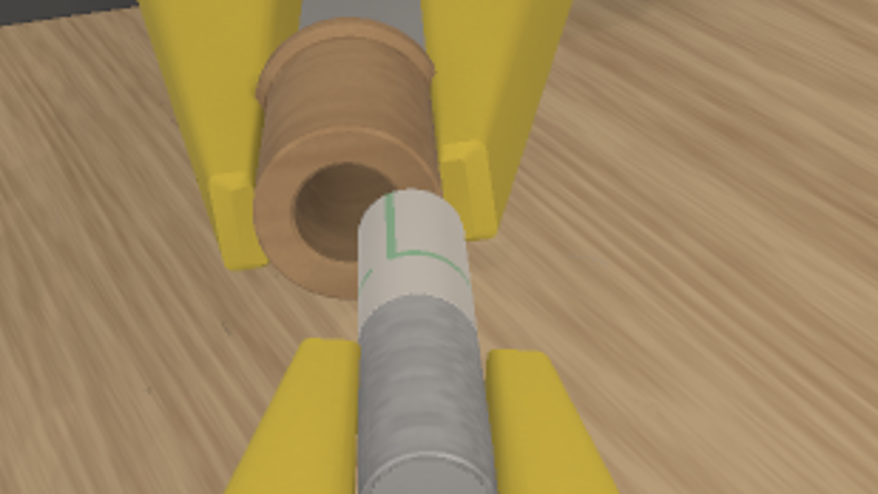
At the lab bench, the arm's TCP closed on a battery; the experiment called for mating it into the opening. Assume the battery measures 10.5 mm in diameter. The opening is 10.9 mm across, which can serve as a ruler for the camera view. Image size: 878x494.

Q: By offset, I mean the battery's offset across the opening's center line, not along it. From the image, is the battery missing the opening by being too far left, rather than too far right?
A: No
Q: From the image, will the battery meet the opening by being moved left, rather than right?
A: Yes
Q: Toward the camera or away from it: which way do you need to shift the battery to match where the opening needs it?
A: Toward
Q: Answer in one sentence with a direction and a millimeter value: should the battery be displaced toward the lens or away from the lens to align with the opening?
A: It should be displaced 0.8 mm toward the lens.
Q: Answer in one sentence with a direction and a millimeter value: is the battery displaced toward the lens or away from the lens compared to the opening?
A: It is displaced 0.8 mm away from the lens.
